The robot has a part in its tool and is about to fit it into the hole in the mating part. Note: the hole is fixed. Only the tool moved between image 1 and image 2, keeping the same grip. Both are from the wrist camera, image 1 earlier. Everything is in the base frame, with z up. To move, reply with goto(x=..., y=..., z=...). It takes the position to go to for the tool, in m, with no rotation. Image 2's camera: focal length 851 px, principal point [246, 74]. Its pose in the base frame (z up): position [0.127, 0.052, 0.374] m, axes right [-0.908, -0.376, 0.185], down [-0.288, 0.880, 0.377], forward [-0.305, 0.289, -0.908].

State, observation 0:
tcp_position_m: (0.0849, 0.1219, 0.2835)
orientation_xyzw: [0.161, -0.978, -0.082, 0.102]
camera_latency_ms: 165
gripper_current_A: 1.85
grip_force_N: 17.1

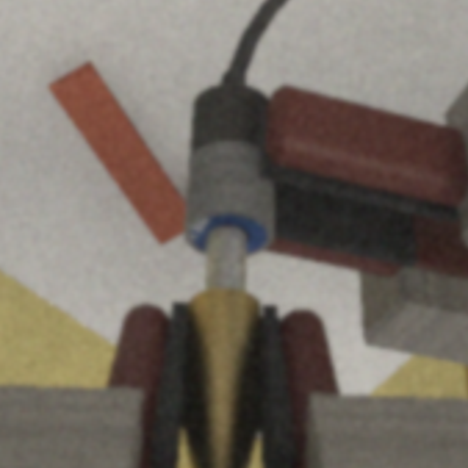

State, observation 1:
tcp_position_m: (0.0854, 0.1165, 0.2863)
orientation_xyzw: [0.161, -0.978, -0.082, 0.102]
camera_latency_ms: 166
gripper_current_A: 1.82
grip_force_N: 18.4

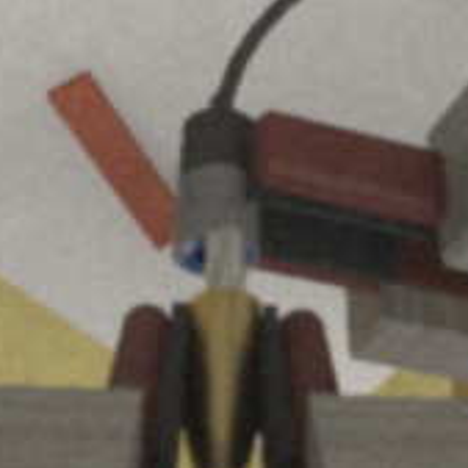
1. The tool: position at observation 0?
(0.0849, 0.1219, 0.2835)
